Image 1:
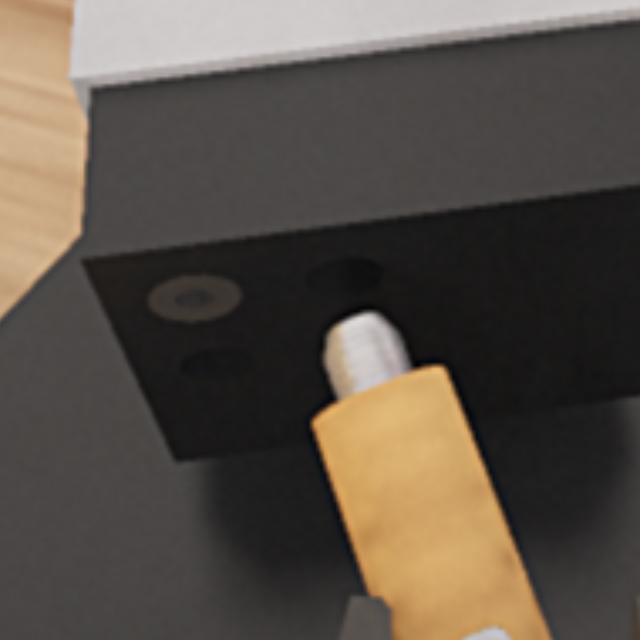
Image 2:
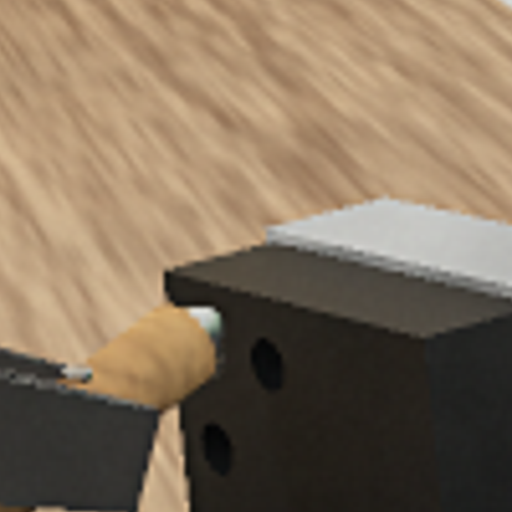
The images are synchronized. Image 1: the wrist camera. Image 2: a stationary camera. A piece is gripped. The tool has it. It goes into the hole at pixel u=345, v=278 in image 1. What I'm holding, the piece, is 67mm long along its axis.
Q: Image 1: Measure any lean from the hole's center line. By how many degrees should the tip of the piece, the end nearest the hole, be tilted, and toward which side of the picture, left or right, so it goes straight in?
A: 14° to the right

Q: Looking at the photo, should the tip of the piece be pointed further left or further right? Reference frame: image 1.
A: It should be pointed further right.

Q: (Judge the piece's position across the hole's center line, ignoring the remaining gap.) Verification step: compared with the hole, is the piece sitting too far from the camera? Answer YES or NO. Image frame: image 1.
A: NO

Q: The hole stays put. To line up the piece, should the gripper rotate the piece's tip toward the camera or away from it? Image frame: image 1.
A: Rotate the tip 13° away from the camera.

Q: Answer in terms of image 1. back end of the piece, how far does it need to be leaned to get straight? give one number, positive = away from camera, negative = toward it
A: -13°
